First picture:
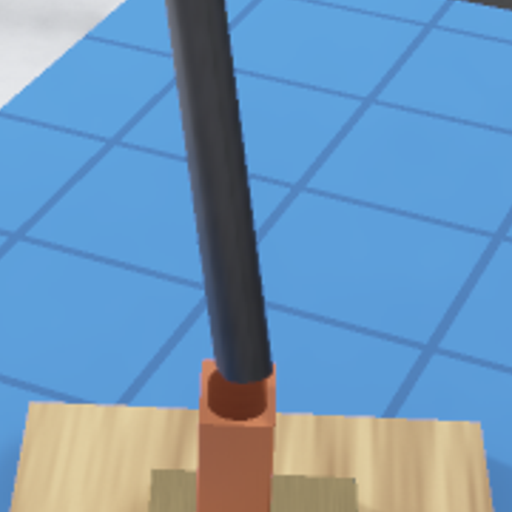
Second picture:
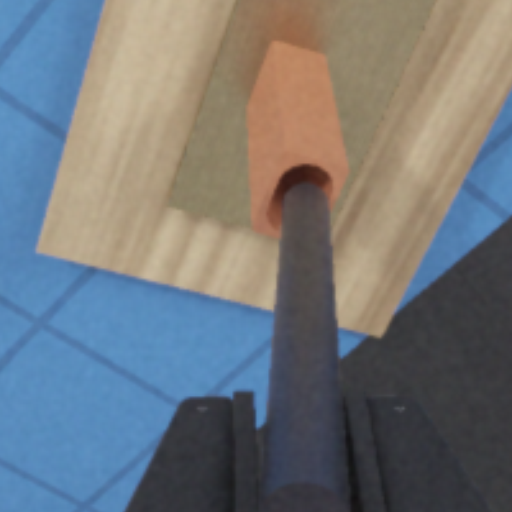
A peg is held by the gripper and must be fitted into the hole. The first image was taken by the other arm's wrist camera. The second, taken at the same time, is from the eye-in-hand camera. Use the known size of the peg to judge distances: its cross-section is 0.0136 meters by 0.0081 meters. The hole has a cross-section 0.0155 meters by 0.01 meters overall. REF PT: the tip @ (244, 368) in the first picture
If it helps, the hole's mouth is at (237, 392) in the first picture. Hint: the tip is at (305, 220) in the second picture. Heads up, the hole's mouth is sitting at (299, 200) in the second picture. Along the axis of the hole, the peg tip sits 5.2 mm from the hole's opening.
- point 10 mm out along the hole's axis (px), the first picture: (239, 342)
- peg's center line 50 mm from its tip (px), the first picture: (204, 72)
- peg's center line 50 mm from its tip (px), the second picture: (304, 353)
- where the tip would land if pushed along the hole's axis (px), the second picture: (303, 203)
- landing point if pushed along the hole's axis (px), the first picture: (242, 394)
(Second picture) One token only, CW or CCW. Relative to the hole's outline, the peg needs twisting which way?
CW
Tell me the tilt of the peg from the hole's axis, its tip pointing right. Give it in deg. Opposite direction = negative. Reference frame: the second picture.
+2
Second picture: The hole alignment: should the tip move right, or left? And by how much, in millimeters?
left, 0.6 mm
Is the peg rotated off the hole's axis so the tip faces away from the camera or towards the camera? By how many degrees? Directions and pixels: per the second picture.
away, 17°
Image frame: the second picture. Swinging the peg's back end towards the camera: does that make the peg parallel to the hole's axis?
no
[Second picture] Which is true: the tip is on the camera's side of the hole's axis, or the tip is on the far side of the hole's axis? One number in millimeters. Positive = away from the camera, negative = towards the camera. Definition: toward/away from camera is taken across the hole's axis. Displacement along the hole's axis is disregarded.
+0.8
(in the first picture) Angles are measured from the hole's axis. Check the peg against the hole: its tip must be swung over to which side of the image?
Left
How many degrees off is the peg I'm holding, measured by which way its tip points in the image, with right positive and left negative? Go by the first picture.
10°
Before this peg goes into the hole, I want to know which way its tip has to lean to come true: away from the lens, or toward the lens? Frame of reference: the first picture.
Away from the lens
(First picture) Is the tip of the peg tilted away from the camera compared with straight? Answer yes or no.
no
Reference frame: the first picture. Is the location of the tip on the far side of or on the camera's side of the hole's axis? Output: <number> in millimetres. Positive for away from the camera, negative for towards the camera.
-0.4
